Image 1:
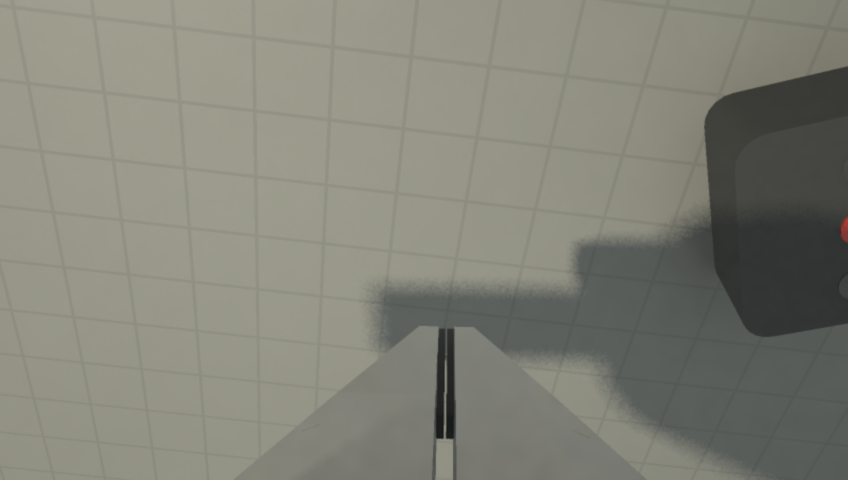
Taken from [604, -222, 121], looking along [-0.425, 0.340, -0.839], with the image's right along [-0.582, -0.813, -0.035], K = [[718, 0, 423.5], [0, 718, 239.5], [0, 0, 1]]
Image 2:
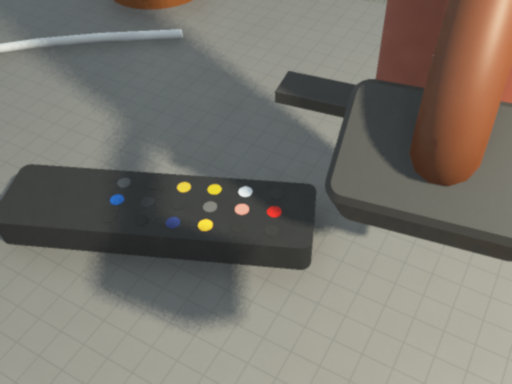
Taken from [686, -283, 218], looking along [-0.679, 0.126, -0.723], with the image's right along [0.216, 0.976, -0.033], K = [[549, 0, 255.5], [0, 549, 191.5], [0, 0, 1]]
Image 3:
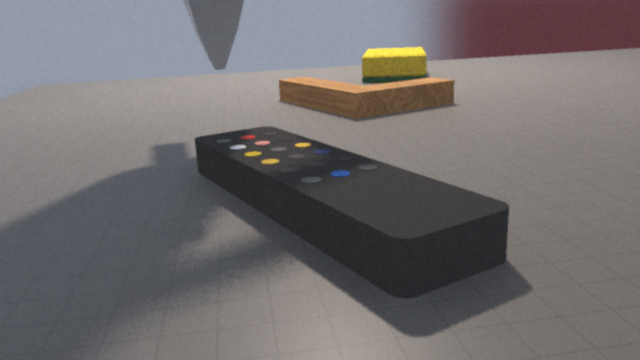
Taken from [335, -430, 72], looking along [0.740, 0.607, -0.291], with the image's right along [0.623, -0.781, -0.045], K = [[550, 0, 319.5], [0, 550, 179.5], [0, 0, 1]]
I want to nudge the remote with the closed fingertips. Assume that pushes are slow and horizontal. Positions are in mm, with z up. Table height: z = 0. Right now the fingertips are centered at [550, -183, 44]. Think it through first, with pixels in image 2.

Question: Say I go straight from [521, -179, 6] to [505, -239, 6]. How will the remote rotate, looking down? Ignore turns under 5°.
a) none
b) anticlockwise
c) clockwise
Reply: Center of mass: [158, 213]
Path: [397, 215] to [275, 214]
Looking along the push, its line passes 3 mm right of the center of mass.
That leaves almost no lever to turn it.
Answer: a
